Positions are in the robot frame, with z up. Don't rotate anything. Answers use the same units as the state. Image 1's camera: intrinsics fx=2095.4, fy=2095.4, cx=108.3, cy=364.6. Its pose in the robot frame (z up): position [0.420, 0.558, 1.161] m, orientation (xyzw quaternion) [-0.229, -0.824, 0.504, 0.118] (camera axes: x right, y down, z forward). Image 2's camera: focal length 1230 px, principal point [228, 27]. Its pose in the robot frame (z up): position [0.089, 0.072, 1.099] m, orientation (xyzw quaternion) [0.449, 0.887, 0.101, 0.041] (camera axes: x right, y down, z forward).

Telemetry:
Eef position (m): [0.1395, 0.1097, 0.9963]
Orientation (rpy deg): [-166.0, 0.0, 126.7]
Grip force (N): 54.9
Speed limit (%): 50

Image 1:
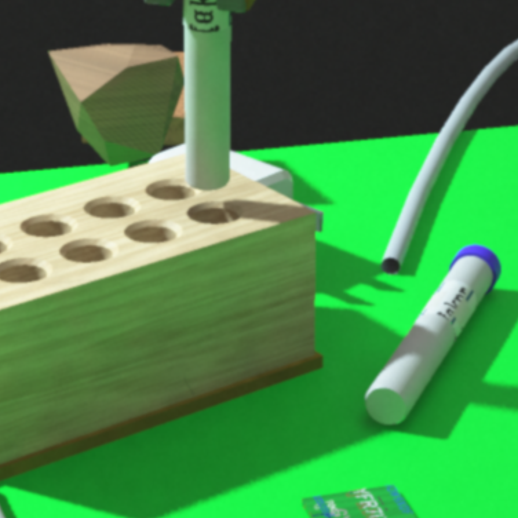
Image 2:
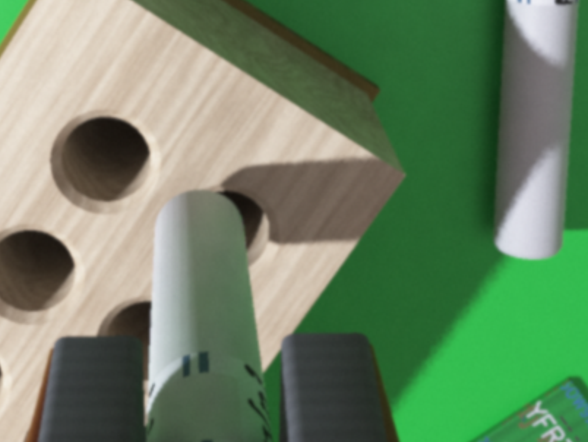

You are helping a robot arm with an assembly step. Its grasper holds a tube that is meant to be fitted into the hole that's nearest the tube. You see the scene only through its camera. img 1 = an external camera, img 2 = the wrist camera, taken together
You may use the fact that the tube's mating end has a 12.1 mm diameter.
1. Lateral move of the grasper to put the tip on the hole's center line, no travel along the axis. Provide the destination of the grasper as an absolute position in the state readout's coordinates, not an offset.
[0.1405, 0.1150, 0.9963]
